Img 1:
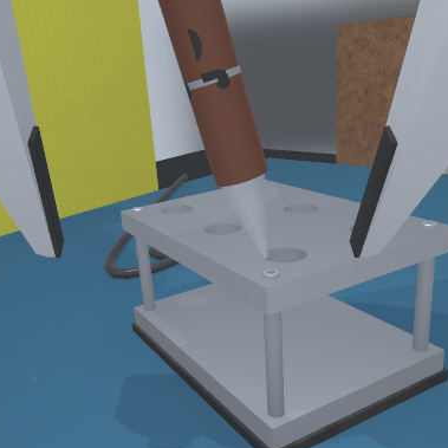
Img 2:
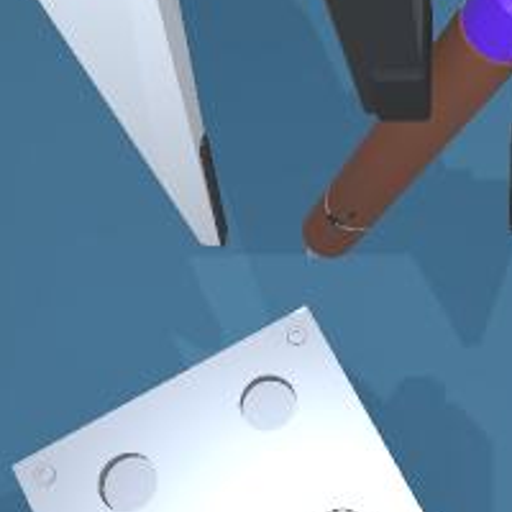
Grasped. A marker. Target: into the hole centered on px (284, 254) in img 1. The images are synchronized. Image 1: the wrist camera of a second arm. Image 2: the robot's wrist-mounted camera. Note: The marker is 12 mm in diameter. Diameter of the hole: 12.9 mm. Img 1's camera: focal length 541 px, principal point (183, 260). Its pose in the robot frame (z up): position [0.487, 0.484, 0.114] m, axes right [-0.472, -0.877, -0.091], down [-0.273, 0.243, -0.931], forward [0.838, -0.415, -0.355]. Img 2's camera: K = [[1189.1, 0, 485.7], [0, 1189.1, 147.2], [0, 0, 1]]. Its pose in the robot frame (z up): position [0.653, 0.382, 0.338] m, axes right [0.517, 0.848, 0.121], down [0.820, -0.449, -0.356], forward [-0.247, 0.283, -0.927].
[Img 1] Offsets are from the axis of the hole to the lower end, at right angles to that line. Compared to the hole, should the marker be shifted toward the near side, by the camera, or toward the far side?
Toward the far side, 32.8 mm.

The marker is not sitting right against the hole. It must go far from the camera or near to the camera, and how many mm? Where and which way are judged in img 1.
Far from the camera, by 32.8 mm.

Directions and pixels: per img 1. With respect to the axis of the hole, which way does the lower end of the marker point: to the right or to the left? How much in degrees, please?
Right, 13.1°

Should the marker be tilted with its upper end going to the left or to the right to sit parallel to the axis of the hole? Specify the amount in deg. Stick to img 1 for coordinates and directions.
Right, 13.1°
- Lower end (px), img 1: (265, 257)
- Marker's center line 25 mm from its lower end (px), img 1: (235, 155)
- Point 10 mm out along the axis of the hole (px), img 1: (284, 222)
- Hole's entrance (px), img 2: (268, 403)
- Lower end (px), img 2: (309, 255)
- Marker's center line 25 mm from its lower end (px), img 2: (335, 225)
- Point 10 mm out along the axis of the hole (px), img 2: (266, 396)
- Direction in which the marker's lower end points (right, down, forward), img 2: [-0.34, 0.34, 0.88]
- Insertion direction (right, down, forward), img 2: [-0.12, 0.36, 0.93]
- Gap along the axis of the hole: 12.1 mm
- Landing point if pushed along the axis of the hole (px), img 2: (310, 269)
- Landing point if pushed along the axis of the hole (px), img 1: (267, 303)

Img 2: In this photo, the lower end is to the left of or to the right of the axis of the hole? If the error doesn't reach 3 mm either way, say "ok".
Right

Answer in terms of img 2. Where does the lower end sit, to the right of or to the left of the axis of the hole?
Right
